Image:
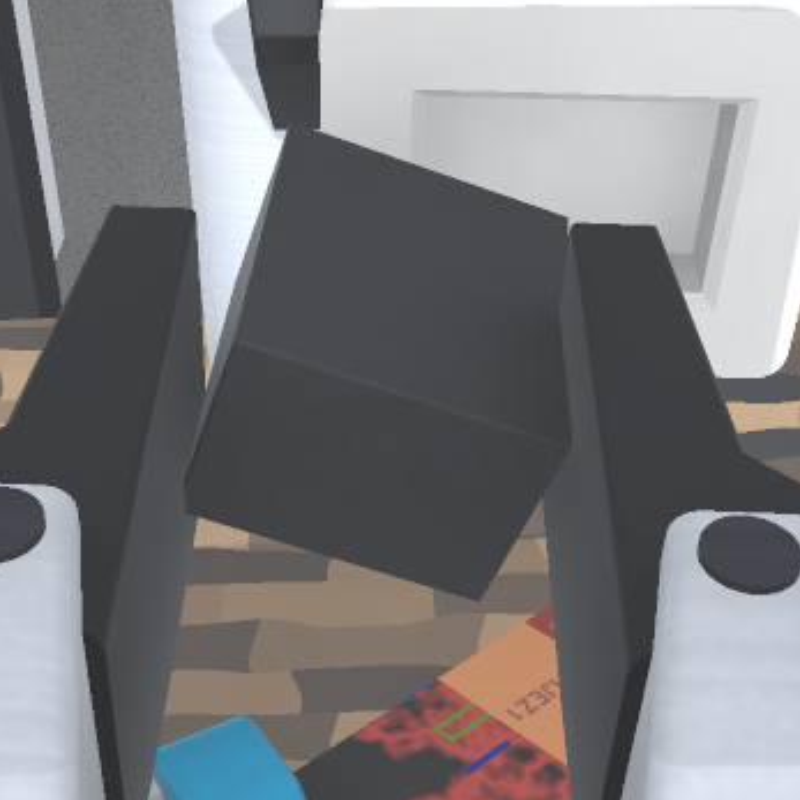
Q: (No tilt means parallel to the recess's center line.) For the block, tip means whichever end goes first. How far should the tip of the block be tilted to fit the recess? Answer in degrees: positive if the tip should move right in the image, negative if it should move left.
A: -3°
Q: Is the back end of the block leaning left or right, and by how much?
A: Left, 3°
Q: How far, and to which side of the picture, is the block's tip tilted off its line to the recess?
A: 3° to the right
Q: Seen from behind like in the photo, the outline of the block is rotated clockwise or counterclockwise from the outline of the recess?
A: clockwise
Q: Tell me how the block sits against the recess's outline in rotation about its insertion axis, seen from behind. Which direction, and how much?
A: Clockwise, 18 degrees
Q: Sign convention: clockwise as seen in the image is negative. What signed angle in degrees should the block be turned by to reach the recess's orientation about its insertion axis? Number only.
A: 18
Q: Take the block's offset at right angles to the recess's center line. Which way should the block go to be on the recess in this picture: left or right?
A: right
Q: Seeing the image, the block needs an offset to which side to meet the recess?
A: The right
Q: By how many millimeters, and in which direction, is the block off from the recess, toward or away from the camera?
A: 2 mm toward the camera
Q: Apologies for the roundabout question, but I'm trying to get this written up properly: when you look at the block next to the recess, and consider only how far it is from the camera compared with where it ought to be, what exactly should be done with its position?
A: Move it farther from the camera
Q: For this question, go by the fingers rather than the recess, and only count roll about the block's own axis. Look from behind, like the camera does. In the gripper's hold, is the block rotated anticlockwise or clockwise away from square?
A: It's rotated clockwise by 17 degrees.
